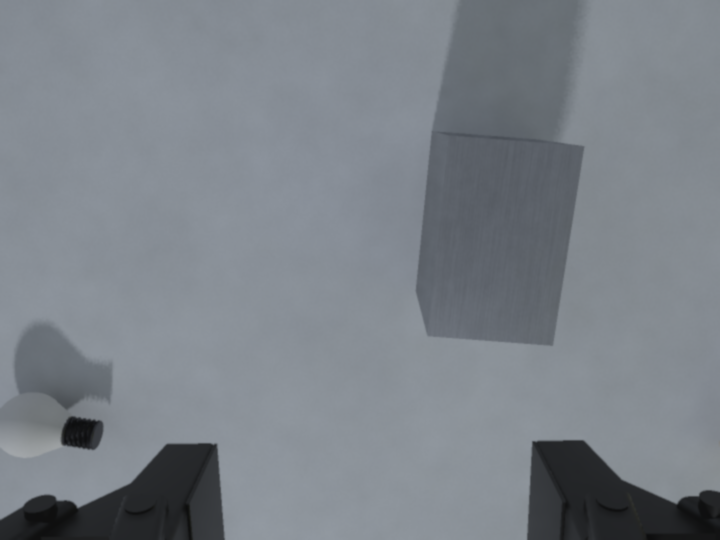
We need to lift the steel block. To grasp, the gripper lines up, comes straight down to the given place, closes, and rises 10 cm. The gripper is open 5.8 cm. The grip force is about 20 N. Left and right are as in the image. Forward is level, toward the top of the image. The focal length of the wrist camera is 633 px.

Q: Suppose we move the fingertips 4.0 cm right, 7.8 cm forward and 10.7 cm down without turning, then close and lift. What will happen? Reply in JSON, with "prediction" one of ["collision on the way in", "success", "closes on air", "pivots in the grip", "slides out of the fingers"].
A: {"prediction": "slides out of the fingers"}

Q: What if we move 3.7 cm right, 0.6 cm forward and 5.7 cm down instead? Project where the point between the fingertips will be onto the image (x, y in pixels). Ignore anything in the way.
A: (509, 357)

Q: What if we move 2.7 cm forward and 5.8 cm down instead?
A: (373, 282)

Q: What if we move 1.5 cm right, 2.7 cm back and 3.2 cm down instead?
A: (432, 520)
